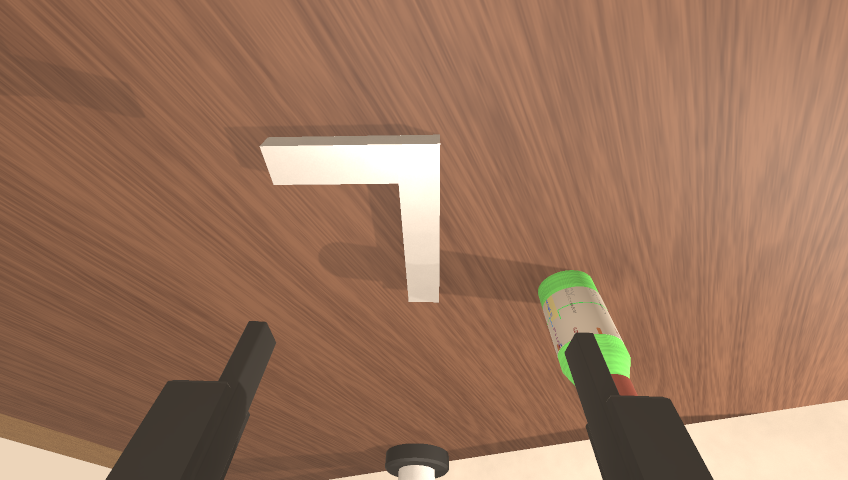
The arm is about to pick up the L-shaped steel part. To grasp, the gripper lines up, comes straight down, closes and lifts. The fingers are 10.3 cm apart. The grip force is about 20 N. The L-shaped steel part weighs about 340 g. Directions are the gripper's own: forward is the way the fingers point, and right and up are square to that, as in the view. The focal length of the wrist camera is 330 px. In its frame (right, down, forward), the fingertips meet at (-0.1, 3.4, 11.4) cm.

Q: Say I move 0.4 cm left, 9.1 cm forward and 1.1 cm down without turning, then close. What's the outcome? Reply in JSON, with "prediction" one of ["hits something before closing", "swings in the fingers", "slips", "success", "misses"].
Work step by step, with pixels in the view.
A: Open fingertips: (329, 208) and (507, 215)
Their height above the table: 0.6 cm
Way in: clear.
The fingers overlap it by 0.4 cm from their tips.
Width at the pads: 2.1 cm
Once gripped, the pads press on it head-on.
Weight: about 340 g
Center of mass: (393, 209), 1.6 cm horizontally from the middle of where it's gripped
The pads can hold that.
Answer: {"prediction": "success"}
